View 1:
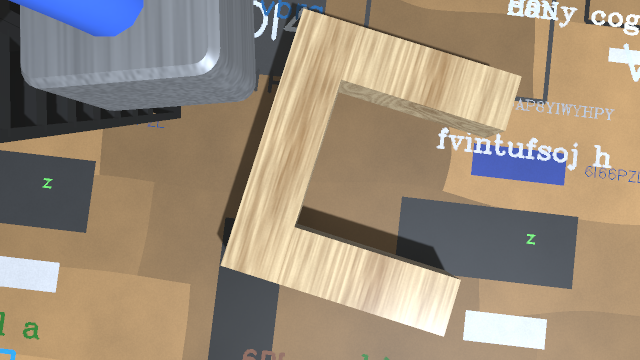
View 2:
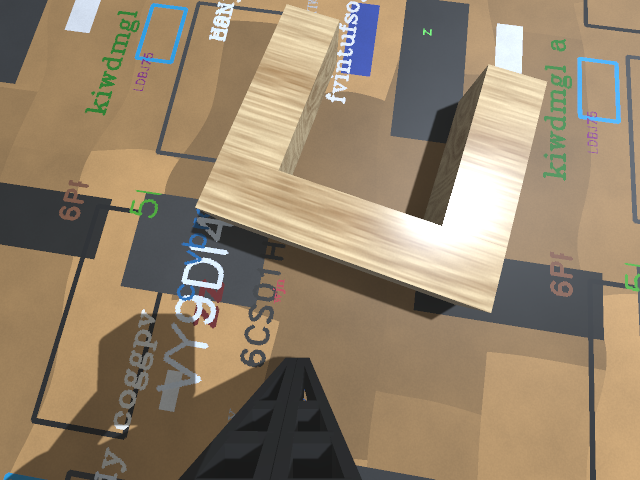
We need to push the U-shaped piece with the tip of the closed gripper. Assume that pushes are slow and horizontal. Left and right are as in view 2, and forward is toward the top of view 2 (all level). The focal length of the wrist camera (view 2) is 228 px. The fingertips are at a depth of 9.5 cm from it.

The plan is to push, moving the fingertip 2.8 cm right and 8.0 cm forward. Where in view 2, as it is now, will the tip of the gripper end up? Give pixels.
(359, 185)

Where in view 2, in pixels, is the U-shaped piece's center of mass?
(365, 174)

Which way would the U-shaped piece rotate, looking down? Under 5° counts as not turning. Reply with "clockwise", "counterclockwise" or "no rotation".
no rotation

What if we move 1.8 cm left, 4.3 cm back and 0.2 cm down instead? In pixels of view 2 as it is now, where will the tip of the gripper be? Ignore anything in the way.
(253, 478)

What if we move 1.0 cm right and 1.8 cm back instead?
(320, 414)
